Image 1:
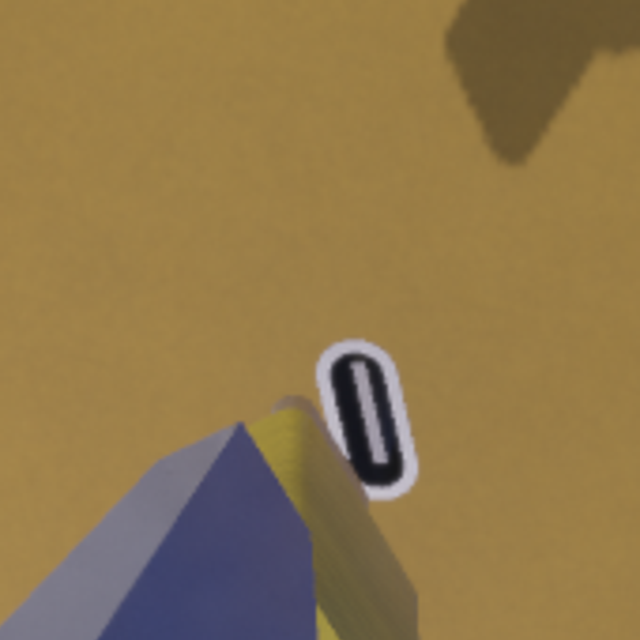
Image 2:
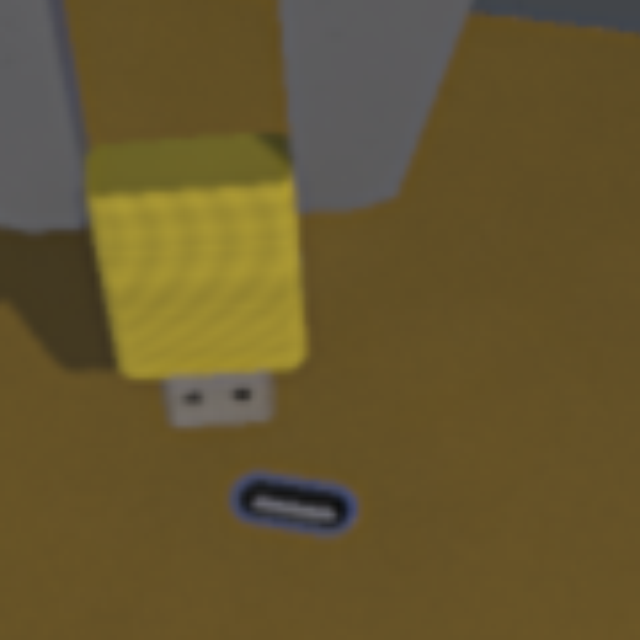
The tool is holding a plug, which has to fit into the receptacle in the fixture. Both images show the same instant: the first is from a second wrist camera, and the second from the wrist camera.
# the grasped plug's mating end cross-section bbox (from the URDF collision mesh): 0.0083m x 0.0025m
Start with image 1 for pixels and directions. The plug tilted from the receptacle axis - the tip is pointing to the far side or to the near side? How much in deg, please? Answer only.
Far side, 5°

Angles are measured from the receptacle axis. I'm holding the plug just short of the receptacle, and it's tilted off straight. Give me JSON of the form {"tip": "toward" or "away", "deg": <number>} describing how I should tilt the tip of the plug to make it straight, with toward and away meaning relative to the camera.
{"tip": "toward", "deg": 5}

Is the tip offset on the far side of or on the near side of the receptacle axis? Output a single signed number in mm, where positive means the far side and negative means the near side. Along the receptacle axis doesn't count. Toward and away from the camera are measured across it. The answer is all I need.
-4.2

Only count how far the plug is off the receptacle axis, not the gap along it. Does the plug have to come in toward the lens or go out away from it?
out

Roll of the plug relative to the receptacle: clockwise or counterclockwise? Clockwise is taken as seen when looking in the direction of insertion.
Counterclockwise

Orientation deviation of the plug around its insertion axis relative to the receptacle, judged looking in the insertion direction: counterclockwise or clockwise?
counterclockwise

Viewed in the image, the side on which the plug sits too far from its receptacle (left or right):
Left

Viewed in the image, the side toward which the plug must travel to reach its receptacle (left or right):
Right

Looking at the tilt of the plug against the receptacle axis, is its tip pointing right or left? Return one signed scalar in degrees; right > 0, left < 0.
-9

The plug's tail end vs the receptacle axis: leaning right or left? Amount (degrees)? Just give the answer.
Right, 9°

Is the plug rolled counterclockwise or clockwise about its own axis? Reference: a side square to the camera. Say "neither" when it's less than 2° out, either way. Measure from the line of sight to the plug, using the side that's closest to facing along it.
Counterclockwise
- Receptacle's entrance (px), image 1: (367, 420)
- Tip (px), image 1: (320, 456)
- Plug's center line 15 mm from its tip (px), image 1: (318, 600)
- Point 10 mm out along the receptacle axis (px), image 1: (335, 509)
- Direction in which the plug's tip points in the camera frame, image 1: [0.00, -0.47, 0.88]
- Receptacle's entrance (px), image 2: (293, 504)
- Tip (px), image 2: (220, 413)
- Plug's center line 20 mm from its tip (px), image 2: (195, 216)
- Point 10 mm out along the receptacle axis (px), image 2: (280, 442)
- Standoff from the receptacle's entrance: 12.1 mm
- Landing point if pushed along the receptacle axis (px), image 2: (240, 489)
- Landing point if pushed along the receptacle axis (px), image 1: (359, 351)

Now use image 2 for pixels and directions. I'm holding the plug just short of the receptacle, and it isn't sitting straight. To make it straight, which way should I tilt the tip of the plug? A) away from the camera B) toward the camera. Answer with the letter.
A

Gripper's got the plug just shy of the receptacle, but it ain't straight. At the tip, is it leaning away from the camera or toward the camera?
Toward
